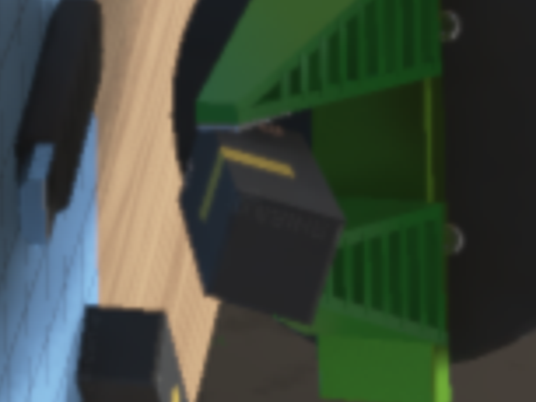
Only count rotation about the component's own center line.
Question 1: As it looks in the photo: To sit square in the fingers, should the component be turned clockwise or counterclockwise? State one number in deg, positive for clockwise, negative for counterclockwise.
-19
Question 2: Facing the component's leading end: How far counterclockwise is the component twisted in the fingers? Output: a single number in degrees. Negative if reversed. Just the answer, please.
-19
